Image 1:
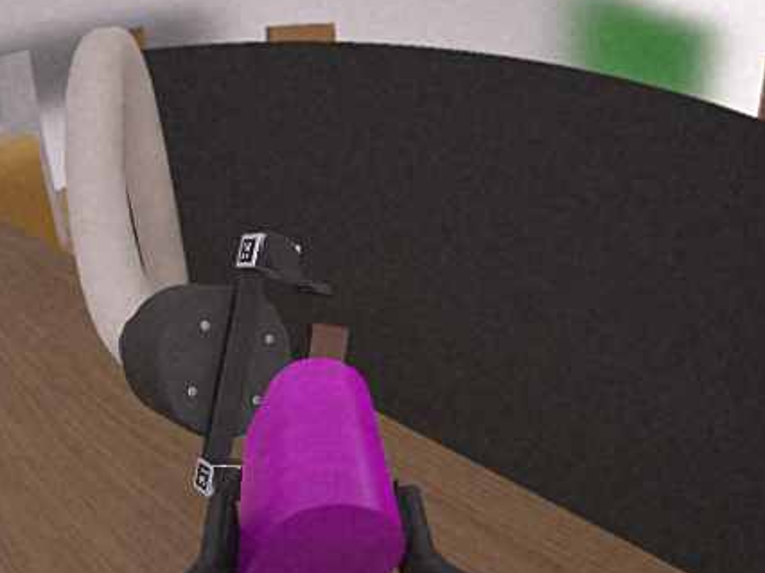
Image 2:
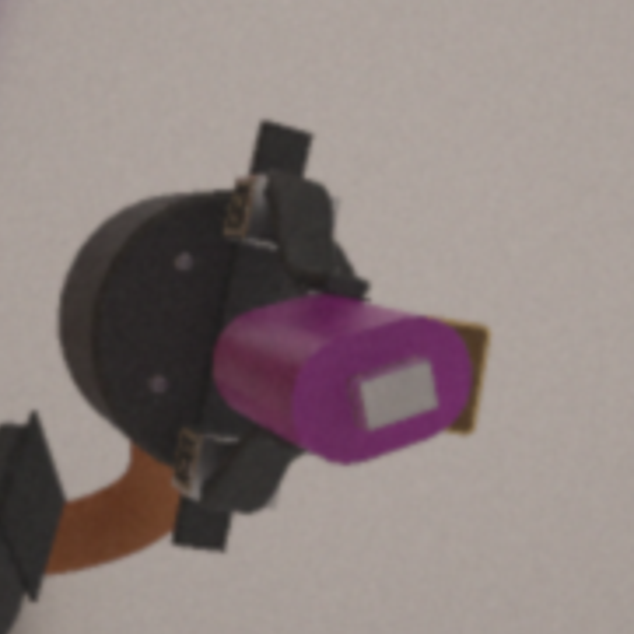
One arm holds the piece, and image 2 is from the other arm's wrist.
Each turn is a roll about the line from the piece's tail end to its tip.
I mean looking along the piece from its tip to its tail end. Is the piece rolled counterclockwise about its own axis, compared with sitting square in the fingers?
yes
